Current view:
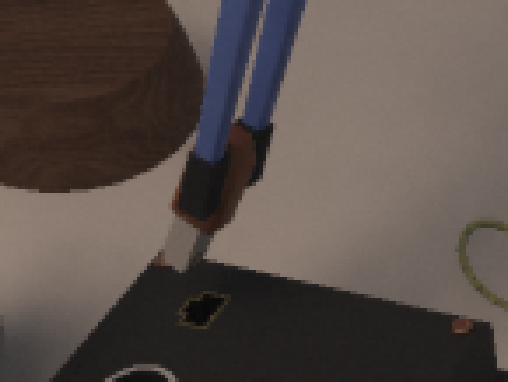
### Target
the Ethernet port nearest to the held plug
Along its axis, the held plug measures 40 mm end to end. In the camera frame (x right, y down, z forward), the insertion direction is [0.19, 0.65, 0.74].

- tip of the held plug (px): x=183, y=258
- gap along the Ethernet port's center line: 17 mm
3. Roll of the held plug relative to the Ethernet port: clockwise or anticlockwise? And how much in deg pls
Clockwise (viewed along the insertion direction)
Can't tell exactly from this view: probably between 27° clockwise and 3° anticlockwise. A closer look or another angle would help.
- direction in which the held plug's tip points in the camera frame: [-0.33, 0.63, 0.70]
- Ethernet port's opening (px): x=204, y=310
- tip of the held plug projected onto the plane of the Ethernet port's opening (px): x=197, y=308
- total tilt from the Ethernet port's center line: 30°
